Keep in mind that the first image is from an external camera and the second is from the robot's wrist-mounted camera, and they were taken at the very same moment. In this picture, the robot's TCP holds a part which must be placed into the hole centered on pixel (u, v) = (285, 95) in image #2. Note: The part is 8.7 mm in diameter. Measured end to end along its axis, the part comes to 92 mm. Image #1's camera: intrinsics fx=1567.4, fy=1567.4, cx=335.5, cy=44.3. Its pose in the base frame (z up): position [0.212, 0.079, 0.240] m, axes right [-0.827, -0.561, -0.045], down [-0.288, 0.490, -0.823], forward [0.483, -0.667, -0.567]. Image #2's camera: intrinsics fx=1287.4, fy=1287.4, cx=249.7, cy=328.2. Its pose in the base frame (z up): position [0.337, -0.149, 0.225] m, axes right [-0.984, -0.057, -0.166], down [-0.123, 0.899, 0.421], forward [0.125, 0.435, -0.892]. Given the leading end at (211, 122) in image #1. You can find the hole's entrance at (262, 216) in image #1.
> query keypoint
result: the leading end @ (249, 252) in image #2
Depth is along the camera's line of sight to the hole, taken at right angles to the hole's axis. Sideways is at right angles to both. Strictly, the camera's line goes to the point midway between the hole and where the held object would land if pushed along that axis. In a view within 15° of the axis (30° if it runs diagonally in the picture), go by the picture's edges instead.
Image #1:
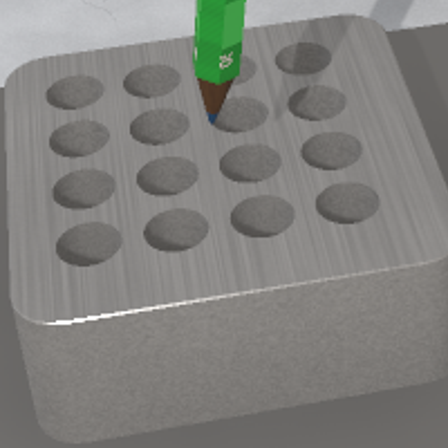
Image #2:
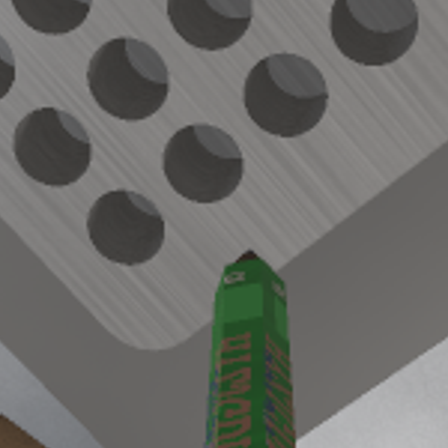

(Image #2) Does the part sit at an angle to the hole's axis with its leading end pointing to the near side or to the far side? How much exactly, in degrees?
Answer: far side, 5°
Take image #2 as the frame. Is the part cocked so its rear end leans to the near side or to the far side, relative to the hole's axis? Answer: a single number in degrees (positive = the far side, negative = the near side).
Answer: -5
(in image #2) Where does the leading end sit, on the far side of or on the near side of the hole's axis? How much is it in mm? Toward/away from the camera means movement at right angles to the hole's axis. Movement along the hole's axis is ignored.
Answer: far side, 11.2 mm
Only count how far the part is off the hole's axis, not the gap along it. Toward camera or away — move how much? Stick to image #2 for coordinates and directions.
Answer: 11.2 mm toward the camera.
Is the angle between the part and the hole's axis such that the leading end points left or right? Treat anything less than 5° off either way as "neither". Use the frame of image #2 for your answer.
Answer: left
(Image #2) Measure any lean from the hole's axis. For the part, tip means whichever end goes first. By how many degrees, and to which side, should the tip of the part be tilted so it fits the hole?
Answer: 8° to the right
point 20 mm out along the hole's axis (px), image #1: (254, 134)
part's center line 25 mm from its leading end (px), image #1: (220, 10)
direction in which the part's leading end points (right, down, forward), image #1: [-0.11, 0.77, 0.62]
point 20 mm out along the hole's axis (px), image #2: (263, 134)
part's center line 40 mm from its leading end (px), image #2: (249, 396)
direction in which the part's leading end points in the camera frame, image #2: [0.00, -0.42, 0.91]
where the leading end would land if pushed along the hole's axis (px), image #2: (284, 175)
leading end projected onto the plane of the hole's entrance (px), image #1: (226, 254)
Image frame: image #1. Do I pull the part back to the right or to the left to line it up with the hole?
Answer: right
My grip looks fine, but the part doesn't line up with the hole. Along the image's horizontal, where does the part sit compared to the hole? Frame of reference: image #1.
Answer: To the left of it.
